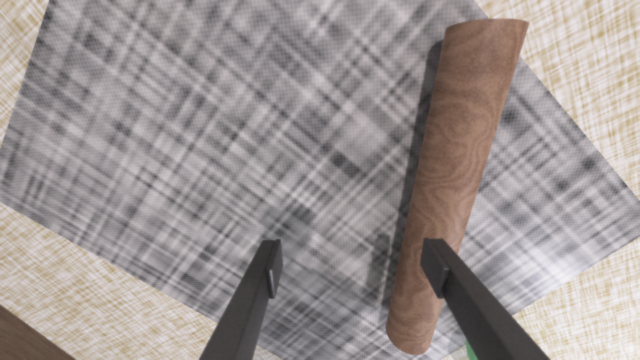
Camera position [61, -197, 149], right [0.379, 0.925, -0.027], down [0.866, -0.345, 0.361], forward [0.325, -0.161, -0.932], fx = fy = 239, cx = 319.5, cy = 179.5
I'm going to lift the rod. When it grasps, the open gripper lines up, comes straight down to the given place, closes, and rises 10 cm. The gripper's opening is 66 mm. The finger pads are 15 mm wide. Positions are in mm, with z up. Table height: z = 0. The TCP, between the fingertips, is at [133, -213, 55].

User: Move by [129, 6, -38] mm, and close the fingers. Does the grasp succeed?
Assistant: No.

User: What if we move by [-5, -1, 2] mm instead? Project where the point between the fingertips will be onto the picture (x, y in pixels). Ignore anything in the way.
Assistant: [345, 247]

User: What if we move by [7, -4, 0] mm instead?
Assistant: [348, 263]

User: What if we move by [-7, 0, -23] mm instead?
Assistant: [342, 215]

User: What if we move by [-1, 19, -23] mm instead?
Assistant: [379, 212]
